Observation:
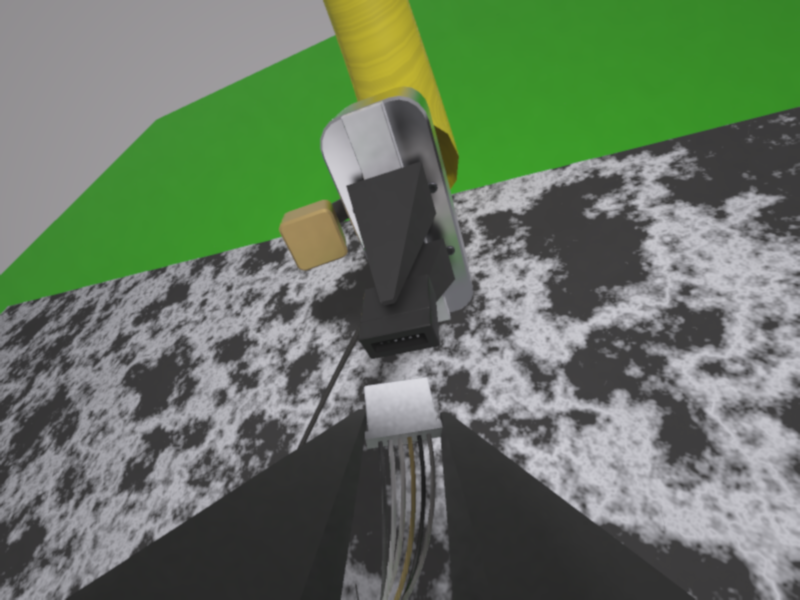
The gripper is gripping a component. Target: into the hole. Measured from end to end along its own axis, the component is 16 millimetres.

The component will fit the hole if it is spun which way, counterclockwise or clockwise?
counterclockwise
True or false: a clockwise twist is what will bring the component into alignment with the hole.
False
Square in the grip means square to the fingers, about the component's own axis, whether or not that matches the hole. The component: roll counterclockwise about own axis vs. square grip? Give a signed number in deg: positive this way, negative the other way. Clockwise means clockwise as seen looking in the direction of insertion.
3
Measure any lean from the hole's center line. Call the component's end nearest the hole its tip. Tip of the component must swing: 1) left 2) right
2
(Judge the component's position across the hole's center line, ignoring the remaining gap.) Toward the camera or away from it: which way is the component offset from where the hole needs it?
Toward
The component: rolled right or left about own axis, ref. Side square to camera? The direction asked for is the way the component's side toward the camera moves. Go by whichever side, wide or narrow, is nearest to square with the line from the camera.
Right
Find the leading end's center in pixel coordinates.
(396, 385)
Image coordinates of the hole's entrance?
(399, 343)
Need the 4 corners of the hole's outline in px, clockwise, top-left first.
(370, 343), (424, 332), (428, 342), (376, 353)
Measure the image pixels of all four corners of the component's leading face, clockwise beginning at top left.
(363, 385), (427, 376), (426, 386), (365, 395)
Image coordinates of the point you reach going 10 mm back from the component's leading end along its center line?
(401, 418)
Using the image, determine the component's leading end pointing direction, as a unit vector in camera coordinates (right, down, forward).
[-0.15, -0.69, 0.71]
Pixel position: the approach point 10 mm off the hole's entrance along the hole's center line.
(398, 369)
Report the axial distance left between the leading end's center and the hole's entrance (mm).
17
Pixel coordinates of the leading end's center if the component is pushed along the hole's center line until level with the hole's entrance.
(397, 339)
